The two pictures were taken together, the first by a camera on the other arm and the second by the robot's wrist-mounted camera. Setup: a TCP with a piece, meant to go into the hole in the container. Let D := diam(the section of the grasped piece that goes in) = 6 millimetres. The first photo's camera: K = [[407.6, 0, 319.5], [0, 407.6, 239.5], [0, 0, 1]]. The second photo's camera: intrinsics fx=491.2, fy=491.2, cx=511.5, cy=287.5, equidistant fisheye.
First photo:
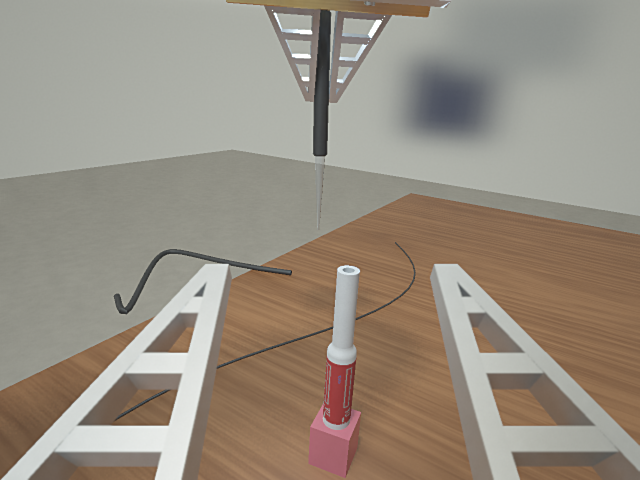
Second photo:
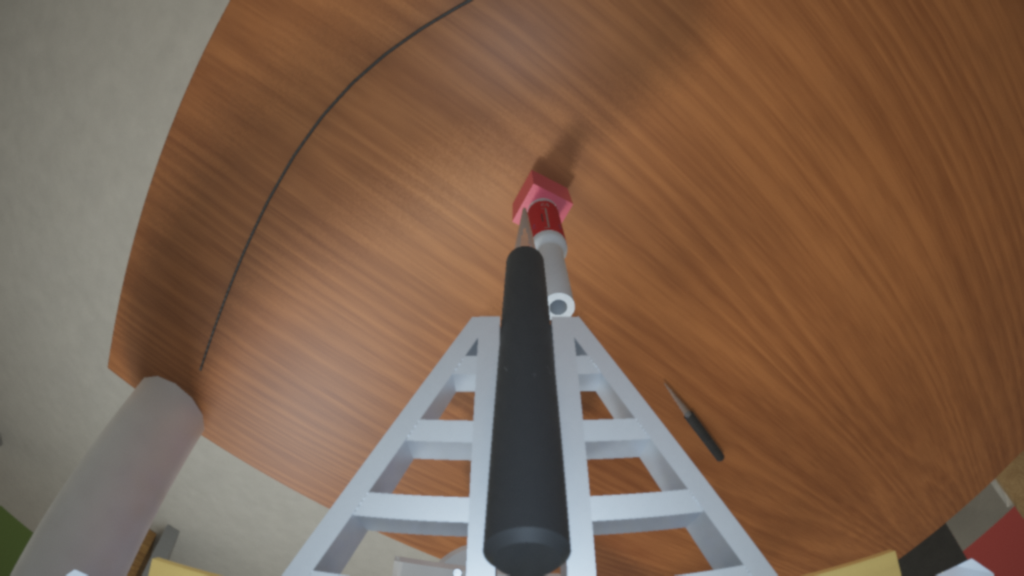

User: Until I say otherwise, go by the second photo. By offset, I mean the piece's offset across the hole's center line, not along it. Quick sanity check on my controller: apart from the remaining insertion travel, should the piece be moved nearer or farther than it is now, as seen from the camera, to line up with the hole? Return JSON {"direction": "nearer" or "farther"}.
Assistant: {"direction": "farther"}

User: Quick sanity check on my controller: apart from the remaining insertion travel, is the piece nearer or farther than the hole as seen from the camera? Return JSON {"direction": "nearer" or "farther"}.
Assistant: {"direction": "nearer"}

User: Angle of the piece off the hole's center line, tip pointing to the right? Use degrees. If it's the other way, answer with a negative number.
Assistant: 1

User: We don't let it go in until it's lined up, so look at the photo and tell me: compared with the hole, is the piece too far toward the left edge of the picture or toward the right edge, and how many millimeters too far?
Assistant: Toward the left edge, 6.8 mm

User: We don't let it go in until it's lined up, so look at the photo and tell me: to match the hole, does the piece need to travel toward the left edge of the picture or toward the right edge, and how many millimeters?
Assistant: Toward the right edge, 6.8 mm

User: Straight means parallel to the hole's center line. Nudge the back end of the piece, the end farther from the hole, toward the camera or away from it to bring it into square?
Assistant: Away from it

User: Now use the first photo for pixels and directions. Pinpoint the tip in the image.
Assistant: (318, 229)

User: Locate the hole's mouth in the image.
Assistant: (348, 270)

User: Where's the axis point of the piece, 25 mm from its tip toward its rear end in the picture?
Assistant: (319, 188)

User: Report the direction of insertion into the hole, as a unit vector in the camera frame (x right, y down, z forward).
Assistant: [-0.05, 0.94, 0.35]

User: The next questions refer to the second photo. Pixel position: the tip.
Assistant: (524, 209)

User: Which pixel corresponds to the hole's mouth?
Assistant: (558, 307)

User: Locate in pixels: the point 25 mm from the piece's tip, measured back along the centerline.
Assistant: (524, 235)

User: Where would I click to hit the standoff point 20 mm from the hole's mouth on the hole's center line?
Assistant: (563, 339)

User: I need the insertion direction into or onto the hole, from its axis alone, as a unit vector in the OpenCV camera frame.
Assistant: [0.00, -0.48, 0.88]

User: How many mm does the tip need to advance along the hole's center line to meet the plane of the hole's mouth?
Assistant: 8.4 mm

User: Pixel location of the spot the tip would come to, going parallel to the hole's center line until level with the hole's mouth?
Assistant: (523, 200)

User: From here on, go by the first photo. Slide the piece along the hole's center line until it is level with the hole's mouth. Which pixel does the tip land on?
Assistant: (317, 242)
